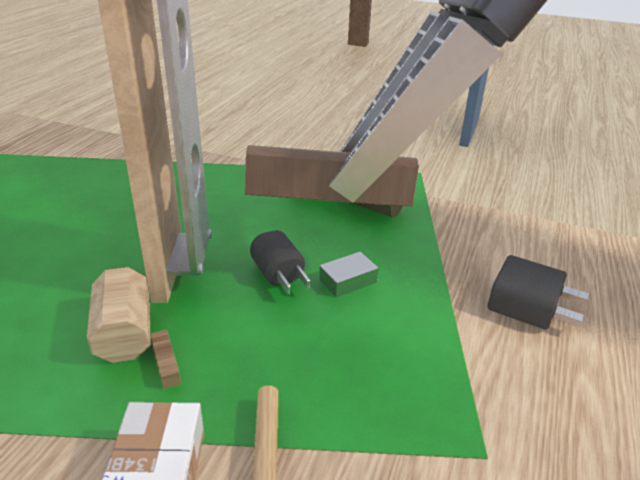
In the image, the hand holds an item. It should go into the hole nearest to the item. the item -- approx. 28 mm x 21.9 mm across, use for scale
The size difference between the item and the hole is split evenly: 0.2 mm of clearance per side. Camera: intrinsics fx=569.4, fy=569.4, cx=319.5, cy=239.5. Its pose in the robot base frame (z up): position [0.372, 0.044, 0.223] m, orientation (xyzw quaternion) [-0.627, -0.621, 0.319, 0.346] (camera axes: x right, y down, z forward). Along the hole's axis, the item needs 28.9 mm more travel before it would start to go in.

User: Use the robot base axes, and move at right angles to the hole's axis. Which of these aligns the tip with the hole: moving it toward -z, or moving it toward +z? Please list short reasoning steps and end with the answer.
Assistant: Move toward the bottom of the picture ≈ 0.8 mm, along [0.46, 0.00, -0.89]
Move further from the camera ≈ 3.1 mm, along [-0.89, 0.00, -0.46]
z: 0.8 × -0.89 + 3.1 × -0.46 = -2.1 mm
Answer: -z
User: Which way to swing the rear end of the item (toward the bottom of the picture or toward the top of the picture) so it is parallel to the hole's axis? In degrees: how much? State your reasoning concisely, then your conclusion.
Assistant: Tip at (246,169)
50 mm back along its center line: (335,176)
If it were straight, that would be at (335,171)
The difference has a component of 5.1 px toward the bottom of the picture
At about 1.79 px/mm, that's 5.1 / 1.79 = 2.8 mm
Its rear end leans asin(2.8 / 50) = 3° that way, so its tip points toward the top of the picture
Answer: Up, 3°
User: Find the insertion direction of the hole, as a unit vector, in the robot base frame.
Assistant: [0.00, -1.00, 0.00]
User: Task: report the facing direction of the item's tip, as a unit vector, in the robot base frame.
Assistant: [-0.01, -1.00, 0.06]
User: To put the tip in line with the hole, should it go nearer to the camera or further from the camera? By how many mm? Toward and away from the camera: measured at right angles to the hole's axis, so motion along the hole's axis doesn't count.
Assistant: Can't tell exactly from this view: probably between 2.0 mm nearer and 11.0 mm further. A closer look or another angle would help.
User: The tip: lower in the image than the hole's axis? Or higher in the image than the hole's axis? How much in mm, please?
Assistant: Higher, 0.8 mm
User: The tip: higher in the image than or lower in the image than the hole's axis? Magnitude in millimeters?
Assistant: Higher, 0.8 mm
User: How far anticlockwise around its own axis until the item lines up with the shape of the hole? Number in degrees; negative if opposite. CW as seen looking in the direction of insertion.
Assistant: 9
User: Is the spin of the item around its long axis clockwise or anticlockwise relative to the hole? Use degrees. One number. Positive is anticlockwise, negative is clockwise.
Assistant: -9
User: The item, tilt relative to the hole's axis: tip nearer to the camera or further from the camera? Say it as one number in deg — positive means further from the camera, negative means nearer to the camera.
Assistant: -1
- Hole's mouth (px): (195,170)
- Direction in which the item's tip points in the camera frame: [-1.00, -0.07, -0.06]
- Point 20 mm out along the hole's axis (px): (231,171)
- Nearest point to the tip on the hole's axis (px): (247,171)
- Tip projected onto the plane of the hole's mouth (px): (194,169)
